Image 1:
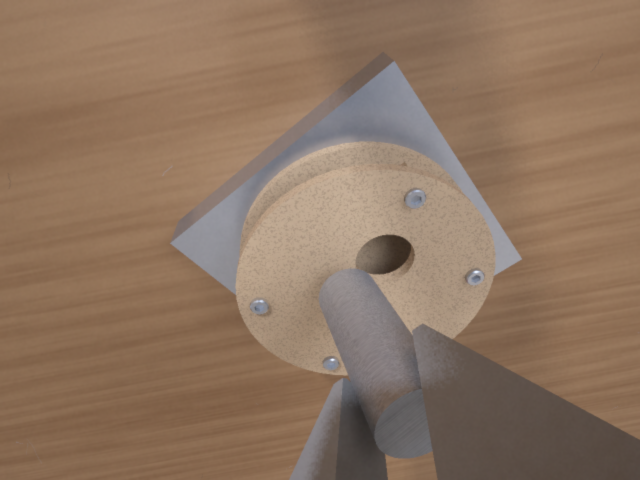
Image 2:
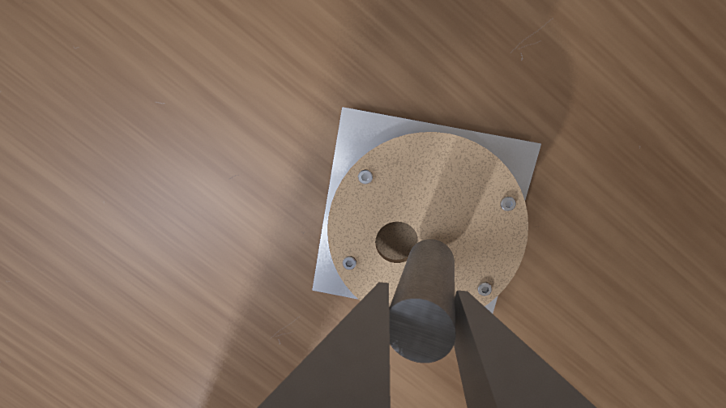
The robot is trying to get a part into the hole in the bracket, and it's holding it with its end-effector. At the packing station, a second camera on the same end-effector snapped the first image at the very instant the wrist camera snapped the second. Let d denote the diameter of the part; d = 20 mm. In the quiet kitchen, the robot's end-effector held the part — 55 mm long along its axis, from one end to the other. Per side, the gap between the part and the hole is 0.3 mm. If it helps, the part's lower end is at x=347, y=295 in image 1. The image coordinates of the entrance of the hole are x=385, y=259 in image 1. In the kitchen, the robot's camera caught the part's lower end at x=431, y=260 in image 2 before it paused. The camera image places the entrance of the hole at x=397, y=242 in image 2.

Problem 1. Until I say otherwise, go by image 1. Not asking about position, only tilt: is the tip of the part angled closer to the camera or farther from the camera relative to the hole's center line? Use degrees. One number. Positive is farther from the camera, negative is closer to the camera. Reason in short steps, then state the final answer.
If it were straight, the part would be seen about 42° from end-on
It's seen about 35° from end-on
Its tail end leans 42 - 35 = 7° closer to the camera, so its tip points farther from the camera
So: 7
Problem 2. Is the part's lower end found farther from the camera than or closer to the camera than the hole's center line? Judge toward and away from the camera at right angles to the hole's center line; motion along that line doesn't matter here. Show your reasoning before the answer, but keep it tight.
Image 1: tip at x=347, y=295, hole at x=385, y=259
Image 2: tip at x=431, y=260, hole at x=397, y=242
Let g be the gap along the axis, d the offset away from image 1's camera, and s the offset to the right in image 1
s ≈ -15.5 mm
In image 1 it looks 7.0 mm out along the axis: 0.62 g + 0.78 d + 0.07 s = 7.0
In image 2 it looks 10.3 mm out along the axis: 0.3 g - 0.7 d - 0.65 s = 10.3
Solving: g = 8.7 mm, d = 3.4 mm
So: Farther
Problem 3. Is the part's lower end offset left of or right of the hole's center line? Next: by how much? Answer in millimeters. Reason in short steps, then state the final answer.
Tip at x=347, y=295, hole at x=385, y=259
Gap along the axis ≈ 8.6 mm
Pushed straight in, it lands at x=344, y=279
Its miss has a component of 44.7 px left
Scale that way ≈ 2.89 px/mm
Offset = 44.7 / 2.89 = 15.5 mm
So: 15.5 mm left
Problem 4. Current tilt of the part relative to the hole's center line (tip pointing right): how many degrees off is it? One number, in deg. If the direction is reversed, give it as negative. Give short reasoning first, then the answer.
Tip at x=347, y=295
50 mm back along its center line: x=408, y=406
If it were straight, that would be at x=378, y=435
The difference has a component of 37.1 px right
At about 4.33 px/mm, that's 37.1 / 4.33 = 8.6 mm
Its tail end leans asin(8.6 / 50) = 10° that way, so its tip points left
So: -10
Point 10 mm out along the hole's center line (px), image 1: x=392, y=277
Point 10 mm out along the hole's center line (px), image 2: x=398, y=249
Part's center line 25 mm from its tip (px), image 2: x=426, y=284
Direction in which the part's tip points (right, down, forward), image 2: [0.27, -0.19, 0.94]
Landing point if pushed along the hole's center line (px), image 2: x=428, y=254
